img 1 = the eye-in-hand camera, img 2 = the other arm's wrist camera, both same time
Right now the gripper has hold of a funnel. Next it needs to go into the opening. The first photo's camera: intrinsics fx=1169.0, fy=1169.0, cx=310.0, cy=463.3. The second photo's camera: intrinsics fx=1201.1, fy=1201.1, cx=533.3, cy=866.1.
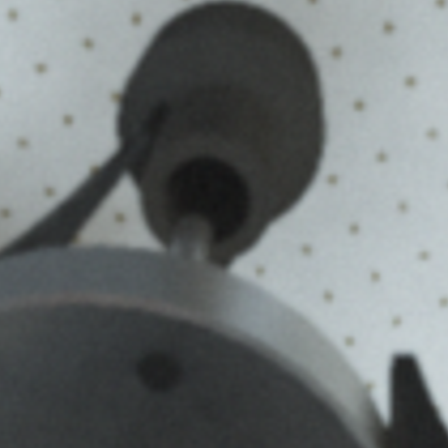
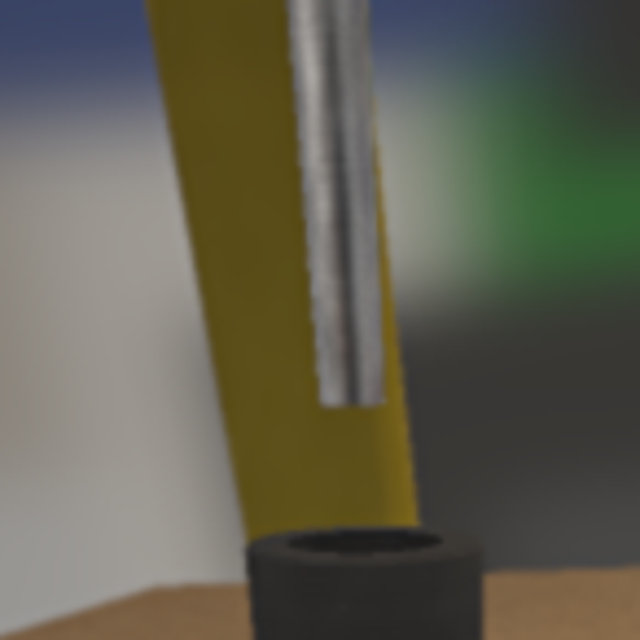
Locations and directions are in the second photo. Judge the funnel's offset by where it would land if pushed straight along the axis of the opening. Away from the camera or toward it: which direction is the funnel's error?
Toward the camera.

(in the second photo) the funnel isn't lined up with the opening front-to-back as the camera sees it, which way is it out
forward, toward the camera
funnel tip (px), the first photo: (193, 232)
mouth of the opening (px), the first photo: (206, 201)
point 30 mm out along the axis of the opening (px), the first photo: (191, 269)
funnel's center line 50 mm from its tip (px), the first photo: (155, 382)
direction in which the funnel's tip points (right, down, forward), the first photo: [-0.01, -0.49, 0.87]
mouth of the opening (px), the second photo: (364, 541)
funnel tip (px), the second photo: (353, 403)
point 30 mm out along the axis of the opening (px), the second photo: (342, 140)
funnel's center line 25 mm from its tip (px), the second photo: (330, 38)
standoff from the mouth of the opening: 11 mm
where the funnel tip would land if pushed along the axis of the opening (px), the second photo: (361, 544)
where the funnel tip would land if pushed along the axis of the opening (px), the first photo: (199, 209)
